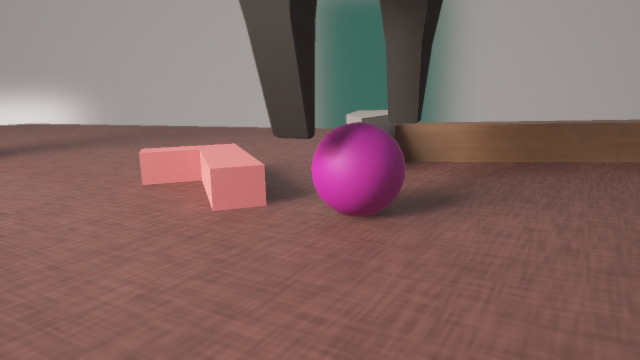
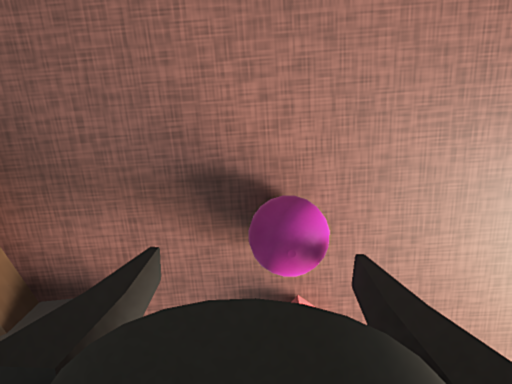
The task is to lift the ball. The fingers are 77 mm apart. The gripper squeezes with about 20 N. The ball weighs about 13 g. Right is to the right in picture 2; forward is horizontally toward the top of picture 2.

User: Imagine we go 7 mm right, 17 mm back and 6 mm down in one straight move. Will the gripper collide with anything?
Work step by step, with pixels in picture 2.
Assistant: Path of the gripper's tip: [256, 266] to [273, 295]
Height above the table: 31 mm to 25 mm
Nothing is in the way.
Answer: No.
